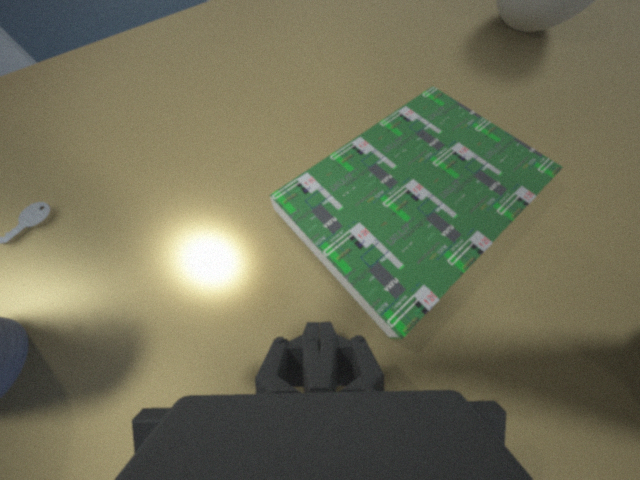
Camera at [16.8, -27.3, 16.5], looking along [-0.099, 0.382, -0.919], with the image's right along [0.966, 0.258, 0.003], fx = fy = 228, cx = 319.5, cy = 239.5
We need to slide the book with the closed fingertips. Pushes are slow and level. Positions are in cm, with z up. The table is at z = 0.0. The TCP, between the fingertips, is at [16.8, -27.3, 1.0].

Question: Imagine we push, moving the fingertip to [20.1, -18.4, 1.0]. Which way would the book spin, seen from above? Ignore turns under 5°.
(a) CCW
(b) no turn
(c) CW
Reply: b
